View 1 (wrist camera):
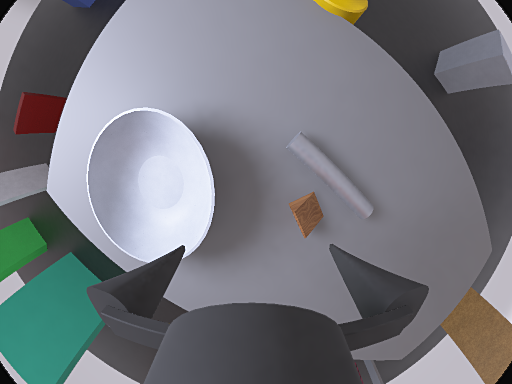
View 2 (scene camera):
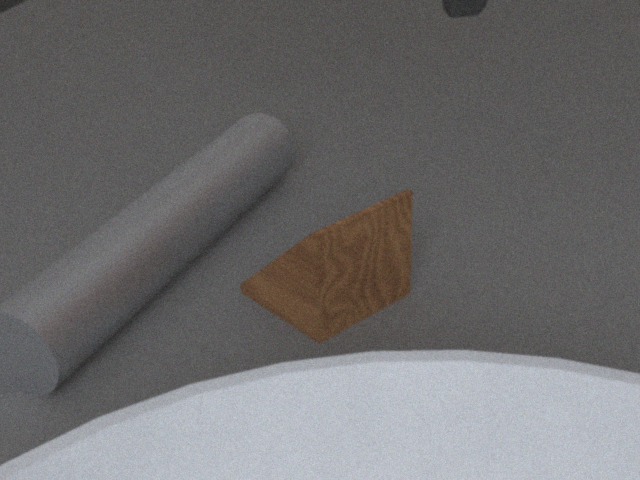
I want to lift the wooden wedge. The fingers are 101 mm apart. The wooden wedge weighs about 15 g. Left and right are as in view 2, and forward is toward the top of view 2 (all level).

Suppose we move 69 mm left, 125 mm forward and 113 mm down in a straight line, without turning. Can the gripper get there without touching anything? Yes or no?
No
